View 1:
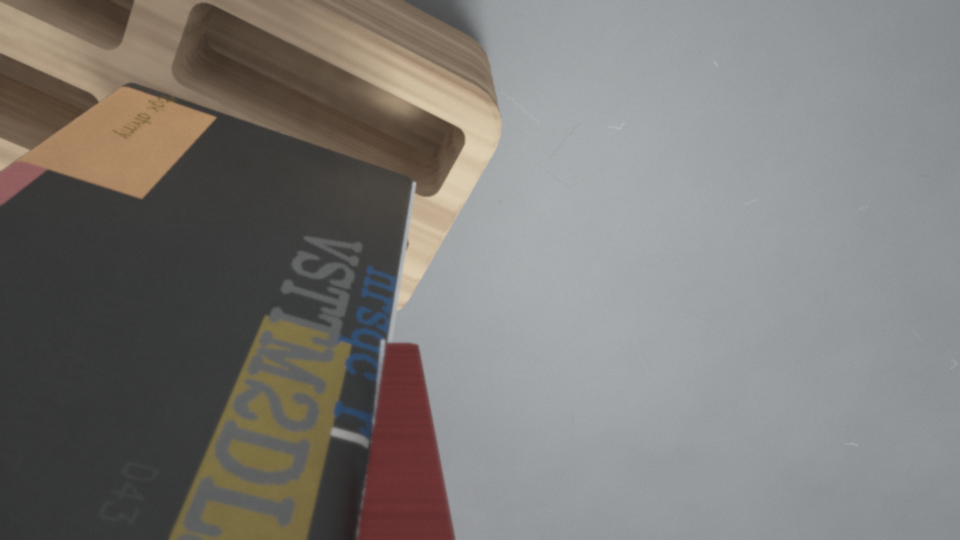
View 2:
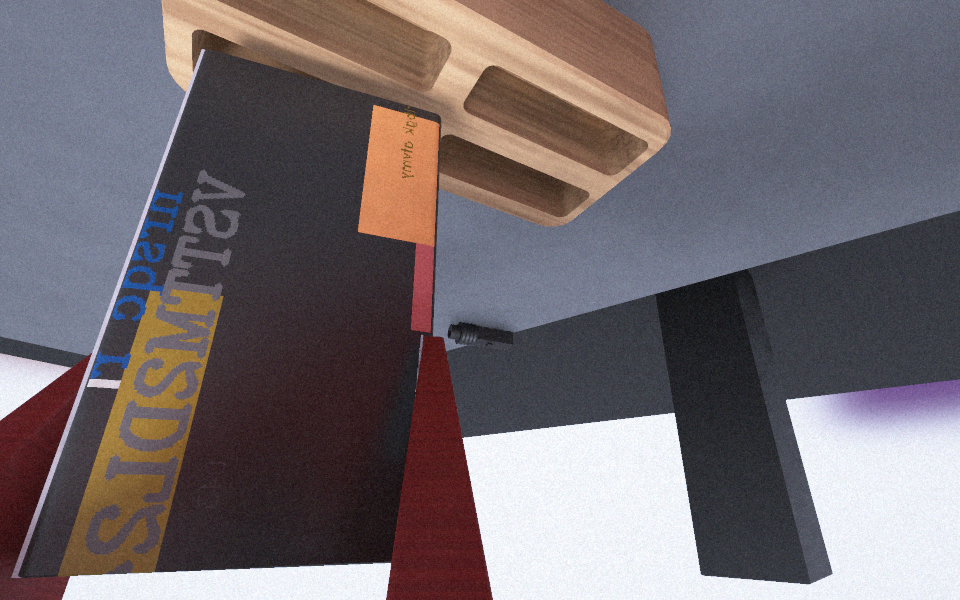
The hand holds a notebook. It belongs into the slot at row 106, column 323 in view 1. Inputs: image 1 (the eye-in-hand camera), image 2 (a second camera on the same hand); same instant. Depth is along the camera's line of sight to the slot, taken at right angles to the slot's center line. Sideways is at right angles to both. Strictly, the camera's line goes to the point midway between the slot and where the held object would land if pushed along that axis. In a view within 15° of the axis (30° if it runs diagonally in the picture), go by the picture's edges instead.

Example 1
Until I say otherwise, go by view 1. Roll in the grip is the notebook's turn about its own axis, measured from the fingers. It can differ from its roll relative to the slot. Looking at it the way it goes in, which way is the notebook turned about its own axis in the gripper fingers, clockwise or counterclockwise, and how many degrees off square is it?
20.1° clockwise
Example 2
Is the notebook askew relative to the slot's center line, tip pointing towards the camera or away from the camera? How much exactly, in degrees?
away, 0.7°
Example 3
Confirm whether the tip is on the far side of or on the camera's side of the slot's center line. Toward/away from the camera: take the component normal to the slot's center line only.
far side
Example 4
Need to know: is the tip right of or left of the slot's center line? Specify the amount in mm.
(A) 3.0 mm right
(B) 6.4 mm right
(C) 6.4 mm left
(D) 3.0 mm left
C
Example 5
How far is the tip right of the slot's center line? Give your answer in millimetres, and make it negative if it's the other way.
-6.4
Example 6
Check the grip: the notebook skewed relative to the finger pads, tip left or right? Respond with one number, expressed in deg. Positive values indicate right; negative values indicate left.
0.0
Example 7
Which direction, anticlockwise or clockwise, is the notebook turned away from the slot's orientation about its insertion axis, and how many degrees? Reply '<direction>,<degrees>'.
anticlockwise,7.6
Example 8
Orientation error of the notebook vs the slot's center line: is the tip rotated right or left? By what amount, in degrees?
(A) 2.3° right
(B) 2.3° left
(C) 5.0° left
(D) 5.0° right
A
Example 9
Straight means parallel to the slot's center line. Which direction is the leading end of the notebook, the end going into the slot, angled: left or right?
right
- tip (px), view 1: (265, 167)
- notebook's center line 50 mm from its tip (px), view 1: (202, 269)
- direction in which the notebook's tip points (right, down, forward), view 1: [-0.01, -0.49, 0.87]
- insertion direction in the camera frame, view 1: [-0.04, -0.52, 0.86]
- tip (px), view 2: (329, 107)
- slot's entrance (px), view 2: (308, 99)
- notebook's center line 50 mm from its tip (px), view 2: (305, 244)
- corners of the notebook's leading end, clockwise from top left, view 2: (201, 45), (443, 114), (427, 154), (211, 99)
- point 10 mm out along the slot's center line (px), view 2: (302, 120)
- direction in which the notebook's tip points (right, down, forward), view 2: [0.00, -0.91, 0.42]
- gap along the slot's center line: 14.3 mm
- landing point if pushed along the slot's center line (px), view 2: (337, 76)
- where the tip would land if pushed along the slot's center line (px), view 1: (276, 145)
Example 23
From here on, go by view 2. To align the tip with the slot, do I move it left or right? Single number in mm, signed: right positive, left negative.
-6.8
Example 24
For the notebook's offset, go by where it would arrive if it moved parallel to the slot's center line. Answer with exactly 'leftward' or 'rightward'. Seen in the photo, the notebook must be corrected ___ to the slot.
leftward
